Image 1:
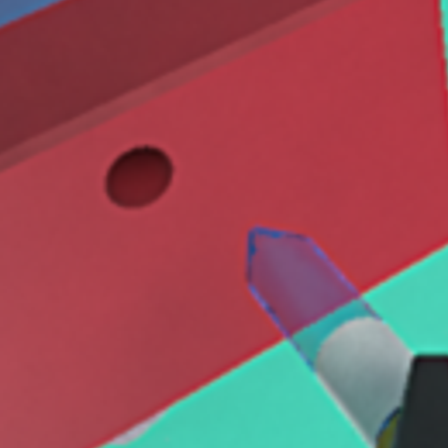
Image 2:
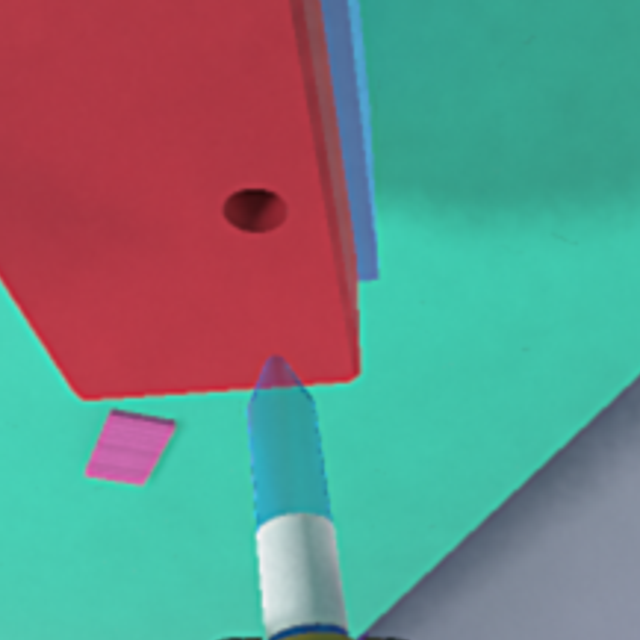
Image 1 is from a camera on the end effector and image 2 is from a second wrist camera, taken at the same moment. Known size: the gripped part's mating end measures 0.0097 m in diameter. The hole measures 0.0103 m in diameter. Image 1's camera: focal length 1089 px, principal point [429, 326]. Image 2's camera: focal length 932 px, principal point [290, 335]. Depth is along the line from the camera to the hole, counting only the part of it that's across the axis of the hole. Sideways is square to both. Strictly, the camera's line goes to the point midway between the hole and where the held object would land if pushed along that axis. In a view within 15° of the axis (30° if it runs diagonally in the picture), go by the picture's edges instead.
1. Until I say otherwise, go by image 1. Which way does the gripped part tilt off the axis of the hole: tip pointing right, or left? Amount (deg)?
right, 2°
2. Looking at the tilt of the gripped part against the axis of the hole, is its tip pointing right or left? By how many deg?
right, 2°
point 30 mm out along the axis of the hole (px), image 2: [248, 373]
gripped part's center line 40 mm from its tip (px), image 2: [306, 623]
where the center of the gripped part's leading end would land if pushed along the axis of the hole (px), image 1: [174, 143]
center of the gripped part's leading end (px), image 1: [256, 234]
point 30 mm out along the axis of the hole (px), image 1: [240, 299]
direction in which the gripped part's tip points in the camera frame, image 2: [-0.10, -0.77, 0.63]
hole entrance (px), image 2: [255, 211]
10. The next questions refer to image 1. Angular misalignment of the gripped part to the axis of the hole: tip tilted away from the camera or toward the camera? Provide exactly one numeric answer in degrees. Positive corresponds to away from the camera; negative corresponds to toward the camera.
8
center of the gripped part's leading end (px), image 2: [275, 360]
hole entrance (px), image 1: [139, 177]
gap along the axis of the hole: 23.8 mm
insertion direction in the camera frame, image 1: [-0.57, -0.59, 0.57]
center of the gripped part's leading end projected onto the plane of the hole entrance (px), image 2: [278, 236]
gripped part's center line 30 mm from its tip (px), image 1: [363, 365]
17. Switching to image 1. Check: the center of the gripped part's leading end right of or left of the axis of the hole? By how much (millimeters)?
right, 6.8 mm
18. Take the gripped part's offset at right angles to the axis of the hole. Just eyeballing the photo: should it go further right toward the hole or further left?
It should go further left.
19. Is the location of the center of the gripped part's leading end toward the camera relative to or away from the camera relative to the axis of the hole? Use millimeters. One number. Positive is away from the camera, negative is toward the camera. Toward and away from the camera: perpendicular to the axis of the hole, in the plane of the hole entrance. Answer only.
-0.7
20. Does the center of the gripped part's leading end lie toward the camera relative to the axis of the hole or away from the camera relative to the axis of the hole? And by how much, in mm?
toward, 0.7 mm
